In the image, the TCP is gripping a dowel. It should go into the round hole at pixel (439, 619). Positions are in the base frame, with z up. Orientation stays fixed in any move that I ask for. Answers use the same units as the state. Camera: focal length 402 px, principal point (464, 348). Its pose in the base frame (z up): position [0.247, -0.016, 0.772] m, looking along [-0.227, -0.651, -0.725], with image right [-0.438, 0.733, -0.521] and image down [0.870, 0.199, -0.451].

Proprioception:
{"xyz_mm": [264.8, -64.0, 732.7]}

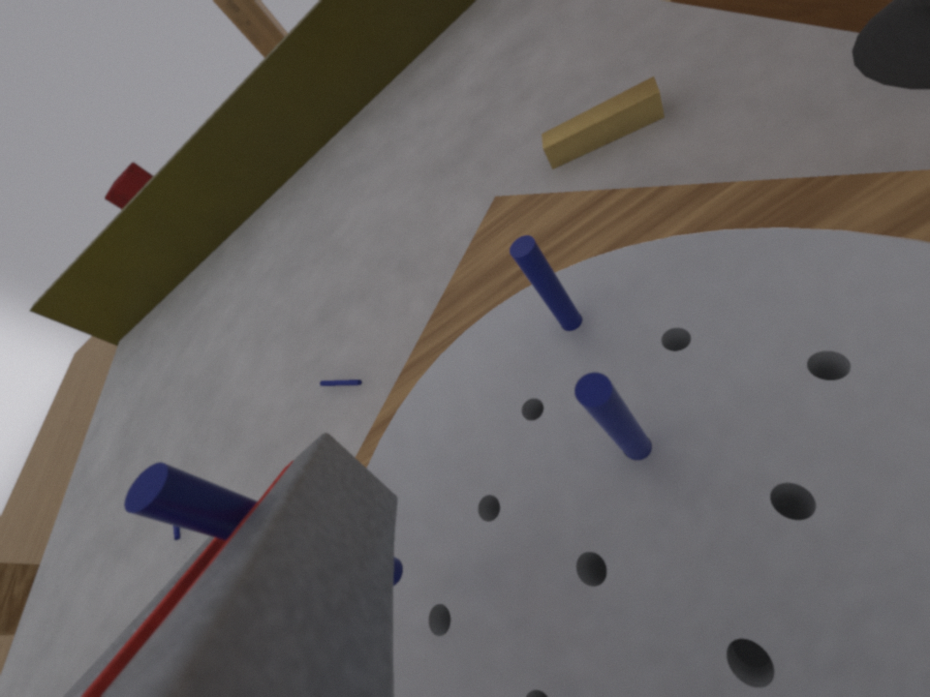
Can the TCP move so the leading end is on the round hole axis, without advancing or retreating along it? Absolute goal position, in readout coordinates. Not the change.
[269.3, -57.4, 732.7]
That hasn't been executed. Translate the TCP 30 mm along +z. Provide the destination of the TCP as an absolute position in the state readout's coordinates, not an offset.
[264.8, -64.0, 762.7]
